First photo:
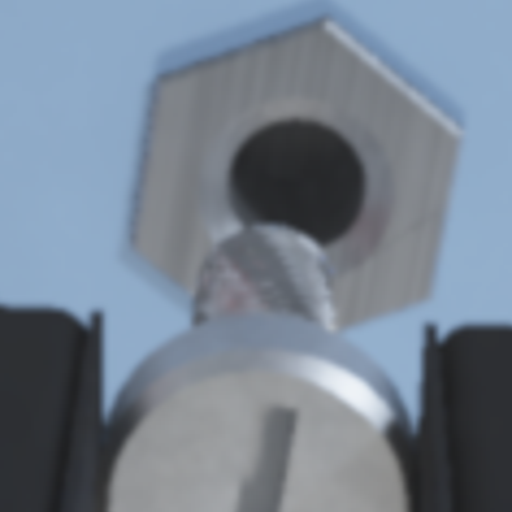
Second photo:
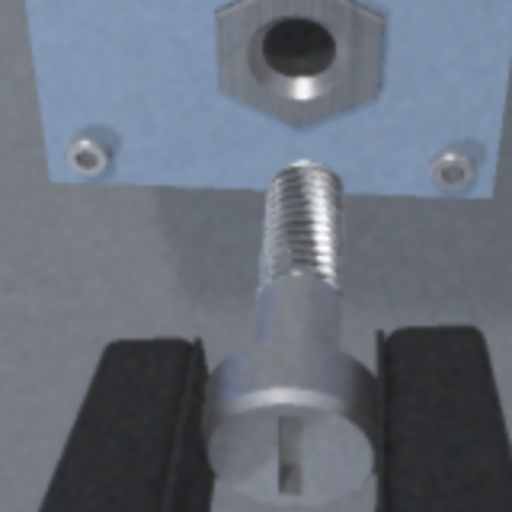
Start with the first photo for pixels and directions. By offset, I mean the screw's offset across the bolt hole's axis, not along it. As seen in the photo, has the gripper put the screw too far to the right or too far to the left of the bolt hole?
It has put it too far to the left.
